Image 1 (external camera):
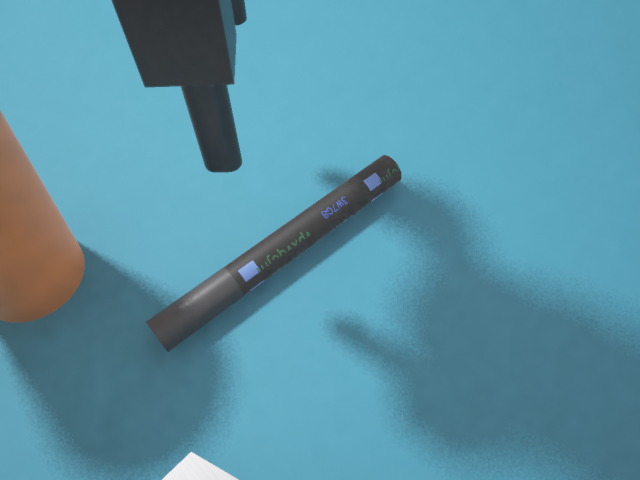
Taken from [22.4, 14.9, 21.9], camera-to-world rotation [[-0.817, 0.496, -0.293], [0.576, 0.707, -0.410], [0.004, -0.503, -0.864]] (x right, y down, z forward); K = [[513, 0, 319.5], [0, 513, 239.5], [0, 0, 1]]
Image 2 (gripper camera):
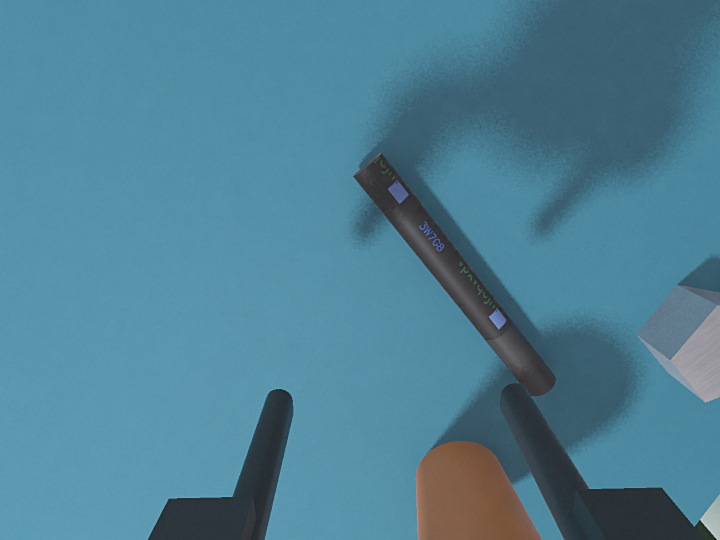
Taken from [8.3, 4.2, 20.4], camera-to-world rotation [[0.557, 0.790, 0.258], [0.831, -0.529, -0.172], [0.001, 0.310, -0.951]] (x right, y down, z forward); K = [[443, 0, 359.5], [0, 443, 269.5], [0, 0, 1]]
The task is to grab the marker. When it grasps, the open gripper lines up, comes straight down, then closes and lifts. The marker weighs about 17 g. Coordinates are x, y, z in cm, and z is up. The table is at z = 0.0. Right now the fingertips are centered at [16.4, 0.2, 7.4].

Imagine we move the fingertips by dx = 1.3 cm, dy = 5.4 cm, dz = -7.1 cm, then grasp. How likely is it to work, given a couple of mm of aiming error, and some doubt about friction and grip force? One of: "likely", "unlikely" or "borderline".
likely

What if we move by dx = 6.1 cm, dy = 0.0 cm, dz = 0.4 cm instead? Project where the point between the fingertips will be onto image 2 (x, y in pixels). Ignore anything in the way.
[485, 526]

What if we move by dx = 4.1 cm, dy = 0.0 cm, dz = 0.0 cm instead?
[455, 480]

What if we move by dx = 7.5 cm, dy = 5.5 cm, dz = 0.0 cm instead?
[635, 477]

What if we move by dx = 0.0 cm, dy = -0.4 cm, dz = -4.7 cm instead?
[381, 342]
